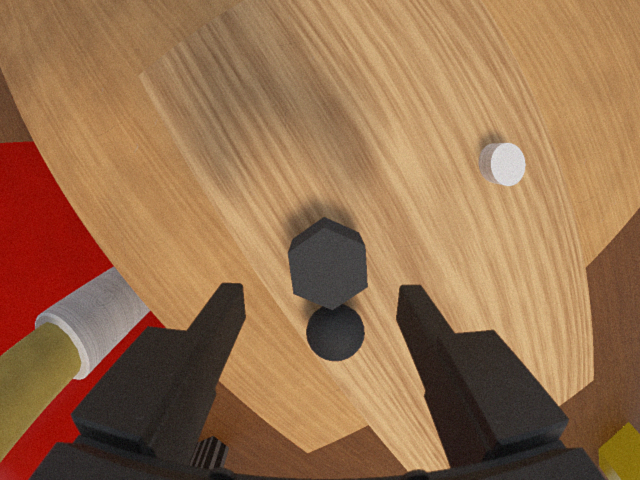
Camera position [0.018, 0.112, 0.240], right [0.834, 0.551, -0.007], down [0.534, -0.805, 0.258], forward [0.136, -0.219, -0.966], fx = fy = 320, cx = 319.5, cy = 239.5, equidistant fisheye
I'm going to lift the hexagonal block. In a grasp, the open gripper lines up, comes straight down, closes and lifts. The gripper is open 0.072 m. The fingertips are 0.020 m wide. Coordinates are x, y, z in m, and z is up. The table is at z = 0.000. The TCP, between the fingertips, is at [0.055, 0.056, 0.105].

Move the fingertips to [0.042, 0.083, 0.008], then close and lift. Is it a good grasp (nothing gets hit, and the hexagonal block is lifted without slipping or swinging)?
No
